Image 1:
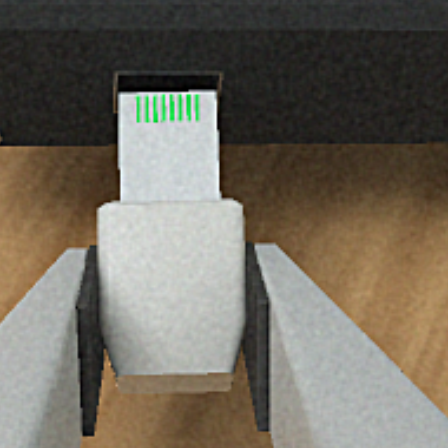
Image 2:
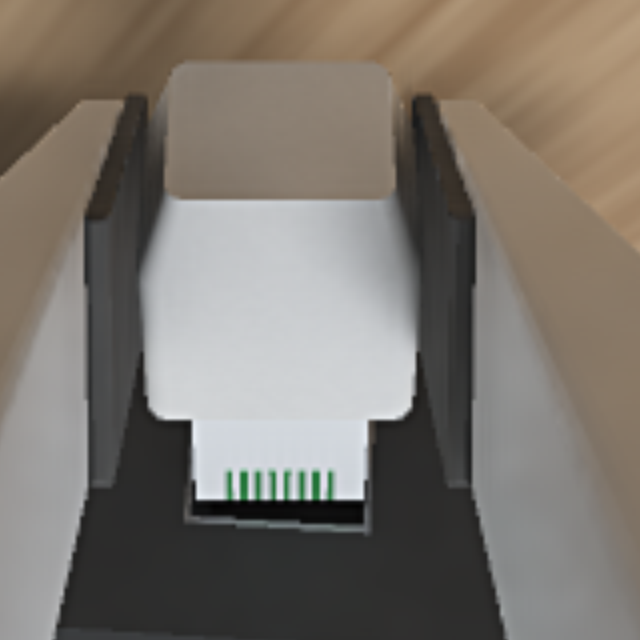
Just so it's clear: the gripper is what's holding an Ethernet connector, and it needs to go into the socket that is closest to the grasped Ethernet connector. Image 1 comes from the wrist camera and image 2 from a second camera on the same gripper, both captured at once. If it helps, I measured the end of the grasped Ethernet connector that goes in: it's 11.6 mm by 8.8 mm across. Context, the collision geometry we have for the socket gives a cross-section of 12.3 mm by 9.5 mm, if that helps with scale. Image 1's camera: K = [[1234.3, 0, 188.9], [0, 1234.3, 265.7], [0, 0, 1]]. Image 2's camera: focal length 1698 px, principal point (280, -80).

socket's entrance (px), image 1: (167, 92)
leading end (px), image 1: (167, 102)
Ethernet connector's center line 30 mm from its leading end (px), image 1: (173, 342)
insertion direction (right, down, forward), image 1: [-0.06, -0.87, 0.49]
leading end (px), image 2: (279, 459)
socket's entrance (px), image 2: (280, 470)
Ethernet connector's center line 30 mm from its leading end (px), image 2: (279, 182)
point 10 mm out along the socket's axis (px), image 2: (276, 419)
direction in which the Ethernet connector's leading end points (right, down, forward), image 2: [0.00, 0.76, 0.66]
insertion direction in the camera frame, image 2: [0.03, 0.60, 0.80]
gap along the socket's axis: 0.13 cm
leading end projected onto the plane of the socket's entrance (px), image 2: (280, 466)
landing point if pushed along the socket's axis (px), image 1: (167, 93)

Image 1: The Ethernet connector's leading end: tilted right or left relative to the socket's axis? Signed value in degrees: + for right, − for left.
1.8

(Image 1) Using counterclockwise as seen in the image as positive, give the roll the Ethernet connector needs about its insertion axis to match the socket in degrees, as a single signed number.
-4.0

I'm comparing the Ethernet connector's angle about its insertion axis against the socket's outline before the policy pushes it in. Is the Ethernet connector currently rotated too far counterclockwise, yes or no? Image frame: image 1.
Yes.

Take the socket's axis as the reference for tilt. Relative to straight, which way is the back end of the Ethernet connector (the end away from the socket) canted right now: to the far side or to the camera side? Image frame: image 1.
Far side
